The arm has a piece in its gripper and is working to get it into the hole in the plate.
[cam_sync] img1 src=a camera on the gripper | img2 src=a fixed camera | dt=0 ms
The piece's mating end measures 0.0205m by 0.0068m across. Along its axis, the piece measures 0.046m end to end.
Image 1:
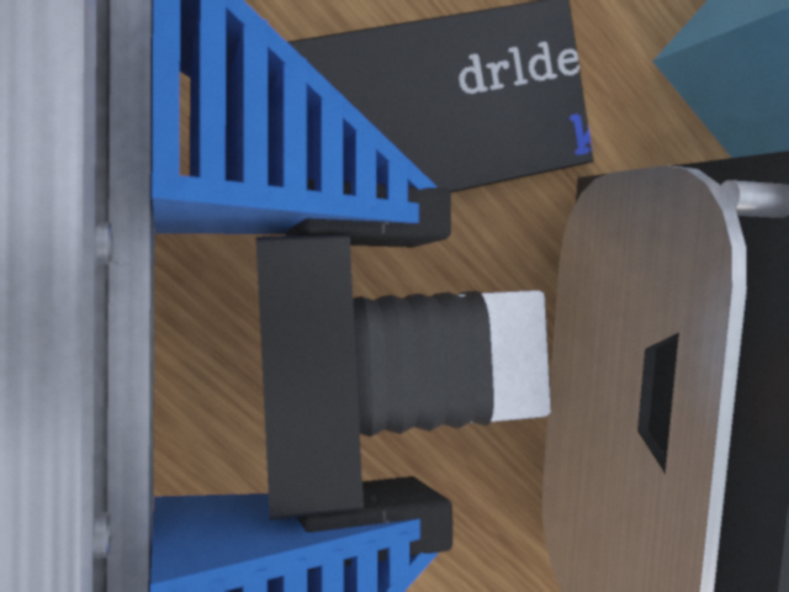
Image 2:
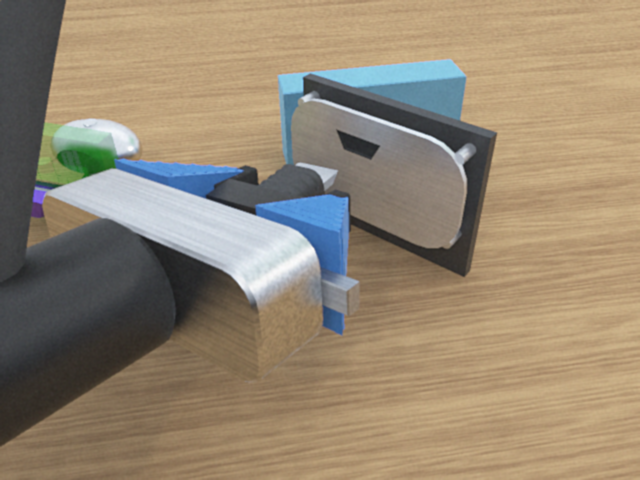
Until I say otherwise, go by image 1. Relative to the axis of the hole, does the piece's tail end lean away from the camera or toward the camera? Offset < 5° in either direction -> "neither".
neither
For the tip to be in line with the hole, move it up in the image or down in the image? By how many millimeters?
Down, 8 mm
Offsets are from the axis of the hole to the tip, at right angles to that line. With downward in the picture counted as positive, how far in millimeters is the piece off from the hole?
-8 mm
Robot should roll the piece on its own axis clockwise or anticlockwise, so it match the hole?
clockwise
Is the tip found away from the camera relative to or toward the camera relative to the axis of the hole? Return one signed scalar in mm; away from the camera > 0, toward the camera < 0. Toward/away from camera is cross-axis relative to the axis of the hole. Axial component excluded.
5
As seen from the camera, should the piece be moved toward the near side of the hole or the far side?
near
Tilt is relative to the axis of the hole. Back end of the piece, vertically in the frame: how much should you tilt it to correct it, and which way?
3.8°, up
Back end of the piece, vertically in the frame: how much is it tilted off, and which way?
3.8°, down
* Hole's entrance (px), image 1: (655, 397)
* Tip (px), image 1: (538, 351)
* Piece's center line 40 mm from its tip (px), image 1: (299, 368)
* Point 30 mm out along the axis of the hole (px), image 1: (484, 399)
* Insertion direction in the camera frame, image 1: [0.98, 0.02, 0.21]
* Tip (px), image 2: (319, 173)
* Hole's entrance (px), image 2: (357, 146)
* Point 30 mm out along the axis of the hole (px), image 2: (312, 176)
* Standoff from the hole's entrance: 18 mm
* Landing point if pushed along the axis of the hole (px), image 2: (345, 155)
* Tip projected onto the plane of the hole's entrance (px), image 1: (635, 352)
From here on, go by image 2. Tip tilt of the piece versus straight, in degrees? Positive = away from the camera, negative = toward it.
+2.6°
